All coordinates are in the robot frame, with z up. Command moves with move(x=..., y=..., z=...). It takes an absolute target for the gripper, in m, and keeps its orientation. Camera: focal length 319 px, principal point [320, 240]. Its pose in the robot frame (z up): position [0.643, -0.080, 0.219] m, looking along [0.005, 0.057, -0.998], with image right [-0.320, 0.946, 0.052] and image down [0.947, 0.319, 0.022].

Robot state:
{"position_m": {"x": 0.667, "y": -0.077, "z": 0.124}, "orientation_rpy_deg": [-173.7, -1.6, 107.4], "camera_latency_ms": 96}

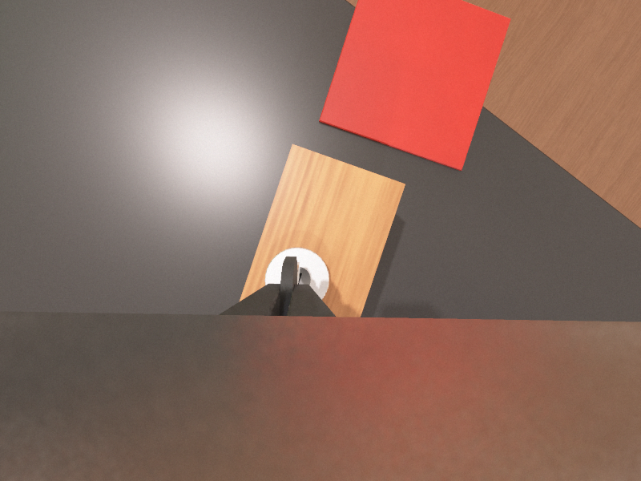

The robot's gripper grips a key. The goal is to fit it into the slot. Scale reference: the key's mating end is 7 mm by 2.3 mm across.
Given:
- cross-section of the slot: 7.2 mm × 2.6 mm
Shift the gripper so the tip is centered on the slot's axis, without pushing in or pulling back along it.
move(x=0.673, y=-0.075, z=0.124)
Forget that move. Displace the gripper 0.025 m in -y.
move(x=0.667, y=-0.102, z=0.124)
